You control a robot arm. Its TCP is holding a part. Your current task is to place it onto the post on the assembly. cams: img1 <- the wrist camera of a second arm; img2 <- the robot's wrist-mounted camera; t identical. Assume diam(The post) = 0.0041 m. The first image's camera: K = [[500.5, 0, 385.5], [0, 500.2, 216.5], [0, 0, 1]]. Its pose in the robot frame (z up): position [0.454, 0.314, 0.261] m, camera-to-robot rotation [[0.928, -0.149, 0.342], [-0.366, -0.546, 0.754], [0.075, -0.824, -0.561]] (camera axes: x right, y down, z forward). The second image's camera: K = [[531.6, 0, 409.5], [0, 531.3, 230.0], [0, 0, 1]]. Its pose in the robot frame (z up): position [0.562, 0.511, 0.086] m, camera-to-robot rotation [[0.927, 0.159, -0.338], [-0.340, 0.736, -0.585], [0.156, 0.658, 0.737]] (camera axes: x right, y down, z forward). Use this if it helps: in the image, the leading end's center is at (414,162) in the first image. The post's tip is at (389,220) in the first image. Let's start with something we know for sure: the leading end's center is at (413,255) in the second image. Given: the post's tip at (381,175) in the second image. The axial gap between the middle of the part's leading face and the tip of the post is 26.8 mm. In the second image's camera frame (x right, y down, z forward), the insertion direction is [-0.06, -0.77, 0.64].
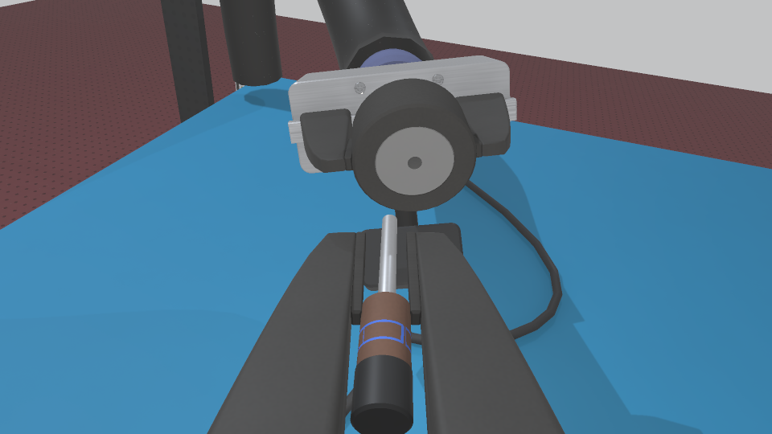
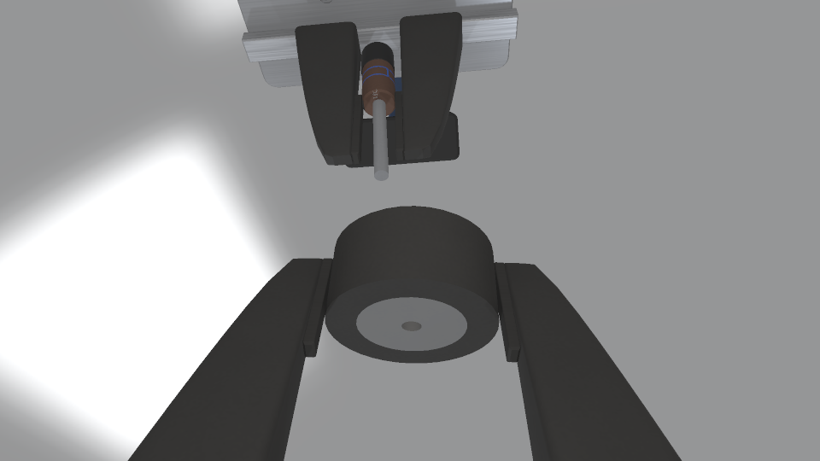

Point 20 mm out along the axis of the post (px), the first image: (391,181)
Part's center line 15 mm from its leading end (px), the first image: (410,139)
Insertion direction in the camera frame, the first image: [-0.03, 0.60, -0.80]
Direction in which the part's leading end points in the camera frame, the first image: [0.06, 0.61, -0.79]
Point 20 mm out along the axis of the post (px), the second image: (383,230)
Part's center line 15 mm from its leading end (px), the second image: (412,307)
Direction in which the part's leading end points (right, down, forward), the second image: [0.03, -0.78, 0.62]
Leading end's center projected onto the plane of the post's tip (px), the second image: (407,179)
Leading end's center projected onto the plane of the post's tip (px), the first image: (416,213)
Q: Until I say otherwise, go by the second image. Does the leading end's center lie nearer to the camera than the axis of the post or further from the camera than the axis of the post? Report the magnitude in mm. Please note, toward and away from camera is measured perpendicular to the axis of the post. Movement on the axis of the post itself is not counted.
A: Further, 2.2 mm
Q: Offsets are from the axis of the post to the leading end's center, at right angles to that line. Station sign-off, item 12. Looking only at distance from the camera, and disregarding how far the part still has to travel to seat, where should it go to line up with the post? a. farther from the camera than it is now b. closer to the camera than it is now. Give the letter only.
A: b
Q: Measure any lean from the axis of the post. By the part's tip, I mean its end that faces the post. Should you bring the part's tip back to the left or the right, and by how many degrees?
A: The left, 4.9°
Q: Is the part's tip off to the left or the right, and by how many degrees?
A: The right, 4.9°
